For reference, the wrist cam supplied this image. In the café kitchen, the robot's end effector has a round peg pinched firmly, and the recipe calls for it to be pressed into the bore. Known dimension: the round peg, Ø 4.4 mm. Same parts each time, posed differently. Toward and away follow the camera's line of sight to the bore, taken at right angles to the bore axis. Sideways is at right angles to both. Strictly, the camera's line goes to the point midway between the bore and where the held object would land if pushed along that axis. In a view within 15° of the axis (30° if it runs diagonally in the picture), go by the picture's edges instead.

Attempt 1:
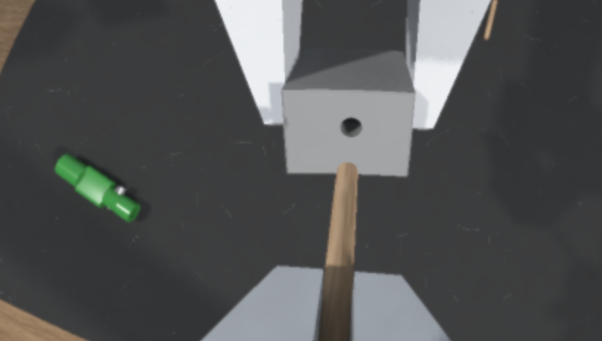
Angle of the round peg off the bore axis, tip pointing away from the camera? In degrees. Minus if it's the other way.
0
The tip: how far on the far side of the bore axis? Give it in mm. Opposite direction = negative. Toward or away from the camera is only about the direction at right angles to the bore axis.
0.0
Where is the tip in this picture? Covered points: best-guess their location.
(347, 171)
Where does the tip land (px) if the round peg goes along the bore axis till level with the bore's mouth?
(351, 127)

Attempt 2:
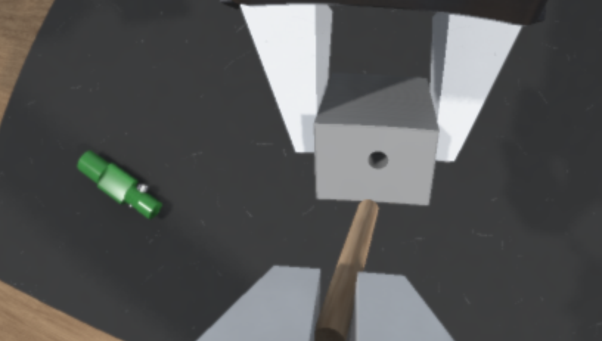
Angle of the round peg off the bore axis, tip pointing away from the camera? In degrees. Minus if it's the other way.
15
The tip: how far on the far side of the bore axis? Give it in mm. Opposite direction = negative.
-2.4
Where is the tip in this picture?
(368, 208)
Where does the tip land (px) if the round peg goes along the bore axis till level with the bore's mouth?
(372, 152)

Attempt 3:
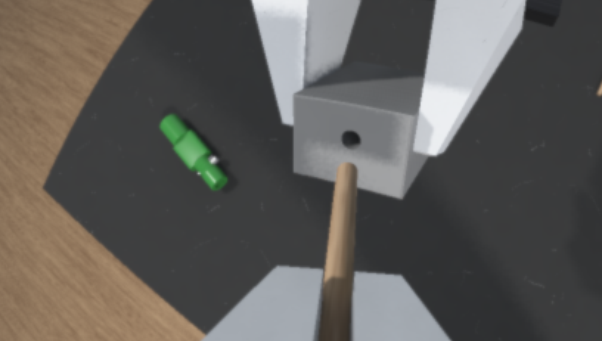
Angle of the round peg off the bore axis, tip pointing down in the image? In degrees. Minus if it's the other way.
-3
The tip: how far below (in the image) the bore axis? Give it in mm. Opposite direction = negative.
-3.1
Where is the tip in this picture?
(347, 171)
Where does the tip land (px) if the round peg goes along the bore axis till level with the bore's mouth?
(382, 133)

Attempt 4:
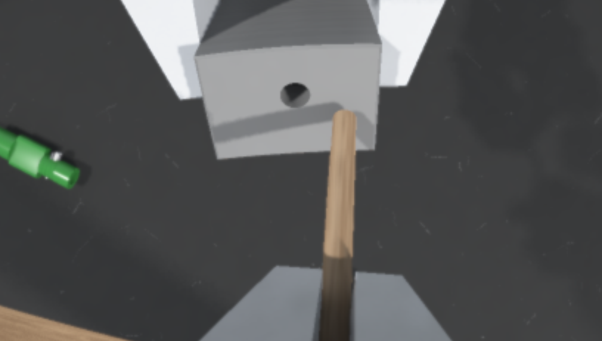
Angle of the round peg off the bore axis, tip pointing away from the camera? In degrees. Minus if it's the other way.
-10
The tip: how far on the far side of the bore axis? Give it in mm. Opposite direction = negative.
4.3
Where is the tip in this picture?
(344, 118)
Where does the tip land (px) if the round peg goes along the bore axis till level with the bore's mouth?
(343, 111)

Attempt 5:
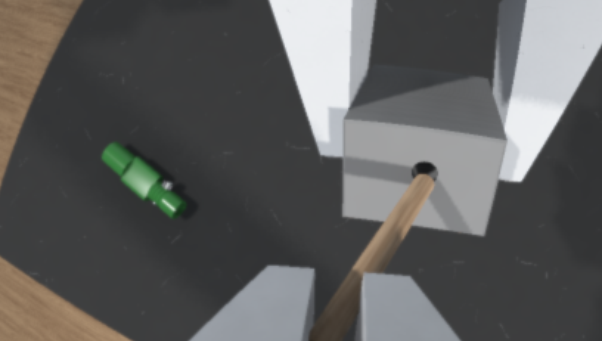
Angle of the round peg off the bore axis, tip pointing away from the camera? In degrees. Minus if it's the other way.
1
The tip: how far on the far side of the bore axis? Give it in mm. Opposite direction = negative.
1.3
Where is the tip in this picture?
(424, 183)
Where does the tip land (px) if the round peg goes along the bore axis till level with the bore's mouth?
(424, 178)

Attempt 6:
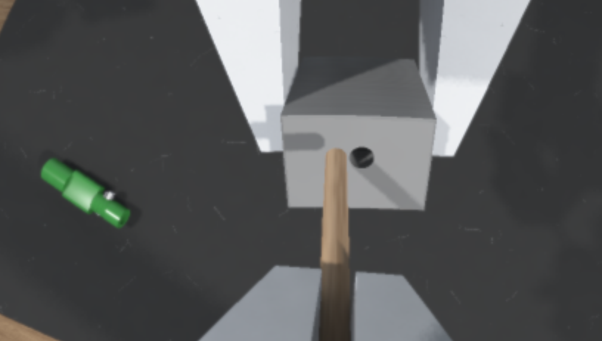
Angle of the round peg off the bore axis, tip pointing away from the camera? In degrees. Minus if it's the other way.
-4
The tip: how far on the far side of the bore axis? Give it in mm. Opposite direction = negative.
-3.5
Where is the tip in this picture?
(336, 156)
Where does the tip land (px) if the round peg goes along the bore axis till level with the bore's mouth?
(337, 143)

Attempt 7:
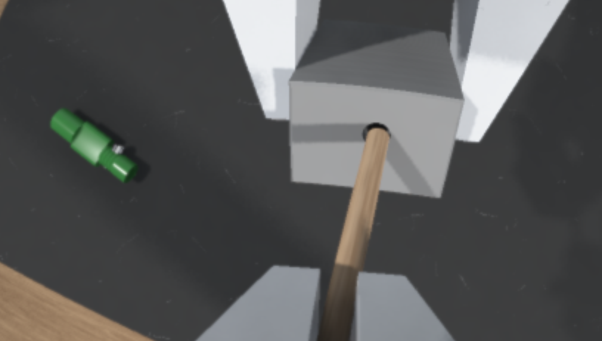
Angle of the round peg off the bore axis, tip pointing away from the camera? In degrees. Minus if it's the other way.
-9
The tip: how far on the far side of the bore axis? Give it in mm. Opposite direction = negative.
-0.2
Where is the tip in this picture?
(378, 137)
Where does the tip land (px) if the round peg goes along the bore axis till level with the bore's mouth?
(378, 133)

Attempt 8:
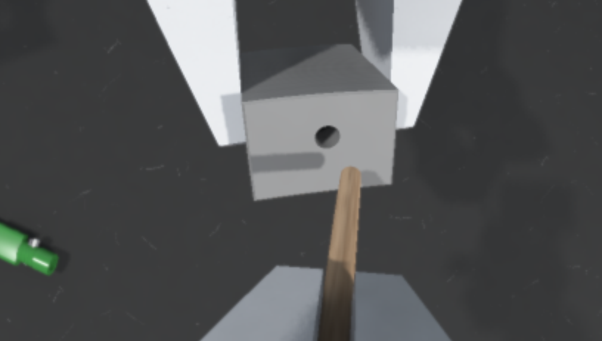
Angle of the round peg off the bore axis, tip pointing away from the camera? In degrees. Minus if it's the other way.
8
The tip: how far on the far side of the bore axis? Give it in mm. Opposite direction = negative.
6.8
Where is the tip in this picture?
(350, 175)
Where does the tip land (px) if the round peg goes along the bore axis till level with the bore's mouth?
(343, 159)
